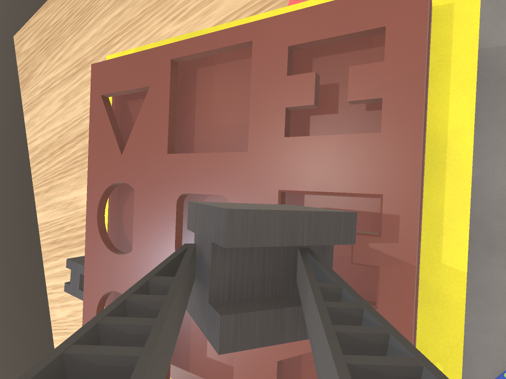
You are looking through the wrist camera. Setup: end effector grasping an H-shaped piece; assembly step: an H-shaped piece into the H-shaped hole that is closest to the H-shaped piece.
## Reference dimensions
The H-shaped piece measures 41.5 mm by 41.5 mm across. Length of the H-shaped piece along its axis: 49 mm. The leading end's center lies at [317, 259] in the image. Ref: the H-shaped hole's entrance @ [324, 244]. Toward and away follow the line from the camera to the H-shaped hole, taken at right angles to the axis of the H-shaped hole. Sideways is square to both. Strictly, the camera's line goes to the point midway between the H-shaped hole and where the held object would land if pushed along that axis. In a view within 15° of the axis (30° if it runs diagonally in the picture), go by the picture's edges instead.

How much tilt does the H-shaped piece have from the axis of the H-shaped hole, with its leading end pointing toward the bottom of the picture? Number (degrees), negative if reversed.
17
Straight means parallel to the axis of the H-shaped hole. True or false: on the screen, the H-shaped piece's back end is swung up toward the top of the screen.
True
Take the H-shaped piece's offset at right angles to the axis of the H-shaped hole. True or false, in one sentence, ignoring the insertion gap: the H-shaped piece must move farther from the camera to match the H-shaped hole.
True, it must move farther from the camera.
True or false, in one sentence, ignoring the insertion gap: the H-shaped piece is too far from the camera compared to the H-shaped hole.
False, it is not too far from the camera.
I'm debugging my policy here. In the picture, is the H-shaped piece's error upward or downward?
Downward
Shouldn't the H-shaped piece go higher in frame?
Yes
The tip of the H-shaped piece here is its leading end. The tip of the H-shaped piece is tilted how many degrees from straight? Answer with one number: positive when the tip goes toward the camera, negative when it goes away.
+29°
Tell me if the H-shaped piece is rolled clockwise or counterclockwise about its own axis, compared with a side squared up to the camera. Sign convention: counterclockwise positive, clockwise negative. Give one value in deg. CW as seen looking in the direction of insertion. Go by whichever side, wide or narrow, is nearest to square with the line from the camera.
-14
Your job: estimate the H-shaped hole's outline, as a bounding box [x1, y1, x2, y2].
[276, 192, 379, 304]
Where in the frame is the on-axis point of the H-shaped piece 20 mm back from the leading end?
[273, 261]
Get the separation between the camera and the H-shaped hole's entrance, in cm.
15.6 cm
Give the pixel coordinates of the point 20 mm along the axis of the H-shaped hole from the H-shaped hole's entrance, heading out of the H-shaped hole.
[308, 251]
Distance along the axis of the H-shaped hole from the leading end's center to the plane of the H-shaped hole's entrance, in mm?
18.8 mm
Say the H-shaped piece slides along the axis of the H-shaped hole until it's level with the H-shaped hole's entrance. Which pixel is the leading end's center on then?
[331, 252]
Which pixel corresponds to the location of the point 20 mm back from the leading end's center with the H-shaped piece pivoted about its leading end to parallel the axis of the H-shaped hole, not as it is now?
[297, 268]
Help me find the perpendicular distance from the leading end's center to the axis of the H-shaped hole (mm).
4.5
